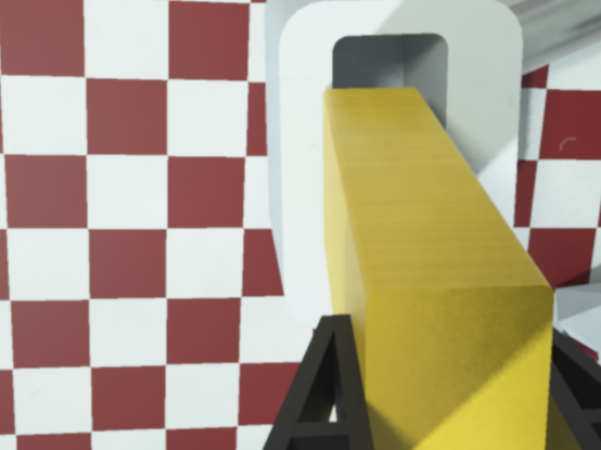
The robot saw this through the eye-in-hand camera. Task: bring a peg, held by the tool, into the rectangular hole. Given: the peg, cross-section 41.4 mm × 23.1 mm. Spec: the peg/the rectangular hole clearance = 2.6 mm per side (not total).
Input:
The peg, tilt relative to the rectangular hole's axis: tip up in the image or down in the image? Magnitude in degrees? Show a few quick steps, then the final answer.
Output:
Tip at (370, 170)
50 mm back along its center line: (397, 253)
If it were straight, that would be at (417, 252)
The difference has a component of 0.1 px up in the image
At about 4.87 px/mm, that's 0.1 / 4.87 = 0.0 mm
Its tail end leans asin(0.0 / 50) = 0° that way
Answer: 0°
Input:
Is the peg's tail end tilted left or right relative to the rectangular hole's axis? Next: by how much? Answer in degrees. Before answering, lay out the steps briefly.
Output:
Tip at (370, 170)
50 mm back along its center line: (397, 253)
If it were straight, that would be at (417, 252)
The difference has a component of 20.3 px left
At about 5.16 px/mm, that's 20.3 / 5.16 = 3.9 mm
Its tail end leans asin(3.9 / 50) = 4° that way, so its tip points right
Answer: left, 4°
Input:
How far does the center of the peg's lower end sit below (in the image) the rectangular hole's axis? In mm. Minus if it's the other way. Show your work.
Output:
Tip at (370, 170), rectangular hole at (389, 128)
Gap along the axis ≈ 2.5 mm
Pushed straight in, it lands at (368, 167)
Its miss has a component of 38.1 px down in the image
Scale that way ≈ 3.9 px/mm
Offset = 38.1 / 3.9 = 9.8 mm
Answer: 9.8
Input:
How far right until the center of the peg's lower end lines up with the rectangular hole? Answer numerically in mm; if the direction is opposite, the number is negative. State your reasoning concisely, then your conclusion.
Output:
Tip at (370, 170), rectangular hole at (389, 128)
Gap along the axis ≈ 2.5 mm
Pushed straight in, it lands at (368, 167)
Its miss has a component of 20.7 px left
Scale that way ≈ 4.01 px/mm
Offset = 20.7 / 4.01 = 5.2 mm
Answer: 5.2
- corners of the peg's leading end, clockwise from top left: (322, 89), (419, 87), (415, 247), (323, 250)
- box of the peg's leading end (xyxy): [322, 87, 419, 250]
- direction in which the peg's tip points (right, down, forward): [-0.07, -0.27, 0.96]
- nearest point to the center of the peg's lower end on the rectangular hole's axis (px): (391, 131)
